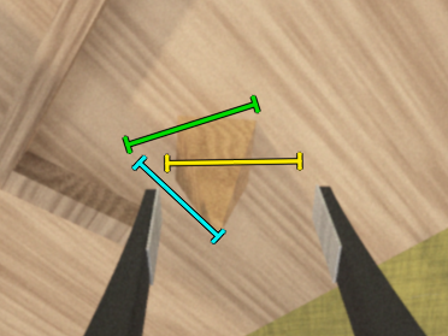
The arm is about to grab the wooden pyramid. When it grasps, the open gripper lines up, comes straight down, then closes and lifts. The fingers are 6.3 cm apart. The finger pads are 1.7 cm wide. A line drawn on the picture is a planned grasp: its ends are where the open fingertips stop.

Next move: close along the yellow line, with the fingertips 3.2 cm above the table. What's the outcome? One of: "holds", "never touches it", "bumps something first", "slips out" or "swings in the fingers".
holds
